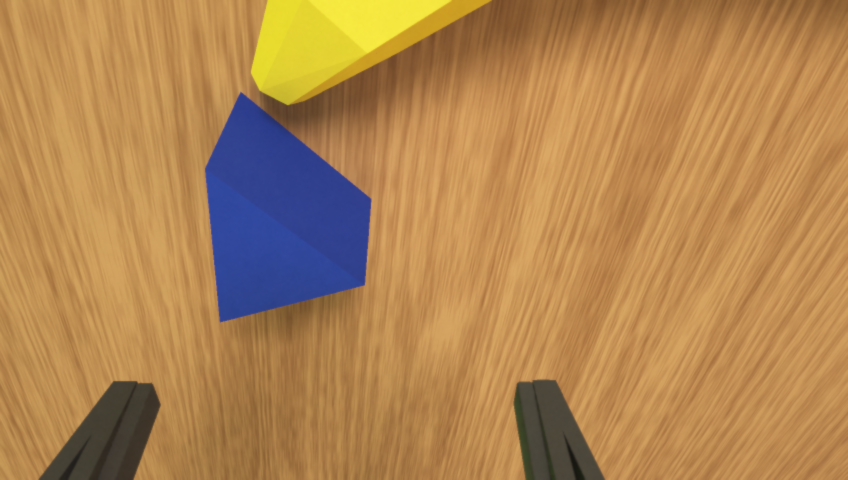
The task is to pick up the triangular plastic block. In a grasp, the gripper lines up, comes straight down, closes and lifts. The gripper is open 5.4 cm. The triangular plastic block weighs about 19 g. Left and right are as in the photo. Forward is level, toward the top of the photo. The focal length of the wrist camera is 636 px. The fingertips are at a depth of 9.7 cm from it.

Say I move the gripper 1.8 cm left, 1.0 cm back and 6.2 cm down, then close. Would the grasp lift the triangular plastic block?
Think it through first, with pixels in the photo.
Open fingertips: [171, 208] and [400, 209]
Their height above the table: 1.1 cm
Way in: clear.
The fingers overlap it by 2.2 cm from their tips.
Width at the pads: 2.7 cm
Once gripped, the pads press on it about 25° from head-on.
Weight: about 19 g
Center of mass: [277, 217], 0.4 cm horizontally from the middle of where it's gripped
The pads can hold that.
Answer: Yes.
